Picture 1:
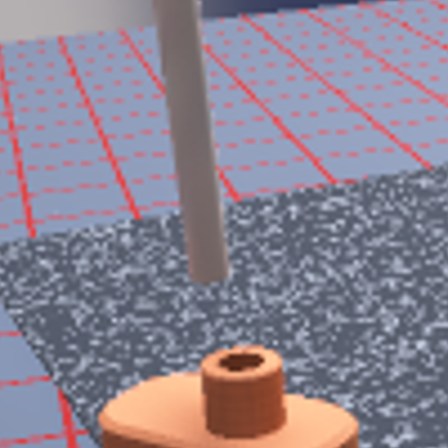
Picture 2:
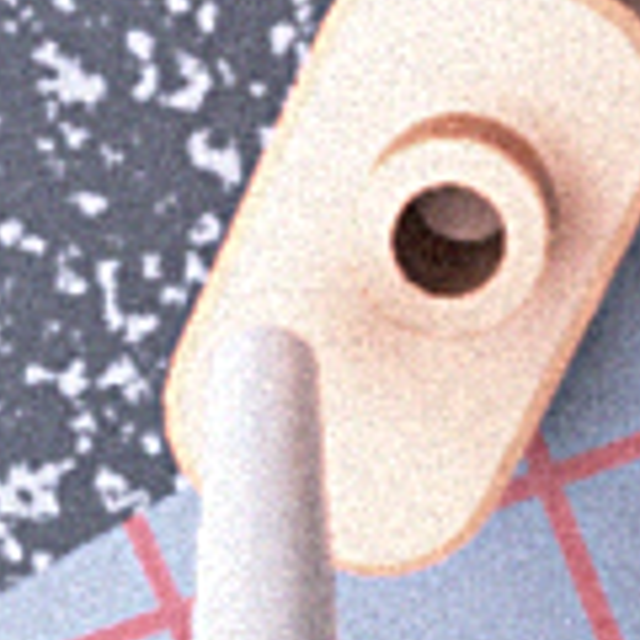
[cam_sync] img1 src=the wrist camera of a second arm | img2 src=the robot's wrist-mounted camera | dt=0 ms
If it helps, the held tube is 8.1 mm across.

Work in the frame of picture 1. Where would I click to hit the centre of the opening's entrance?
(241, 361)
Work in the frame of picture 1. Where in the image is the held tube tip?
(210, 274)
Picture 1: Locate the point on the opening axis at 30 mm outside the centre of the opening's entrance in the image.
(228, 209)
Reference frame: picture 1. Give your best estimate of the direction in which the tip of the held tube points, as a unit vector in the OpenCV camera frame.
[0.11, 0.85, 0.52]
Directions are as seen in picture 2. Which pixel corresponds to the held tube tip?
(266, 376)
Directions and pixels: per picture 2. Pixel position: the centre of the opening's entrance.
(448, 240)
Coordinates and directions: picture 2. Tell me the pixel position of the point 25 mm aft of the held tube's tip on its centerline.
(266, 465)
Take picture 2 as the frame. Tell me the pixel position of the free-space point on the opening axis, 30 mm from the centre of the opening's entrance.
(419, 327)
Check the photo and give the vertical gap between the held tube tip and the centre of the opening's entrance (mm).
13.2
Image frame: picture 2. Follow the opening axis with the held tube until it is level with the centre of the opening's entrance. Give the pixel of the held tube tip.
(287, 336)
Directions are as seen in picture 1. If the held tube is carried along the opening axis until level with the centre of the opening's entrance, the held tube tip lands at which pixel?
(215, 337)
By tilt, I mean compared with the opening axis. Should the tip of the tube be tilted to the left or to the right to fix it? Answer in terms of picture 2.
The tip should be tilted to the right.
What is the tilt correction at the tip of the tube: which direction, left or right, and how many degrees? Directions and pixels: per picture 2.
Right, 7°
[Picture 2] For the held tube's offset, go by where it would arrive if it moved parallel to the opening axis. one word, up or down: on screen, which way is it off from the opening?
down
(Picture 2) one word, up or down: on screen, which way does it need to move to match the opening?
up
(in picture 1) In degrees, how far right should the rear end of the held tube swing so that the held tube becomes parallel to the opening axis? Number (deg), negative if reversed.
2
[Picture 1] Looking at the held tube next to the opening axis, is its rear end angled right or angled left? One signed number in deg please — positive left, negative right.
2
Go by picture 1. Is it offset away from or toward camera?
Away
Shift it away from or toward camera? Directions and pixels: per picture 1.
Toward
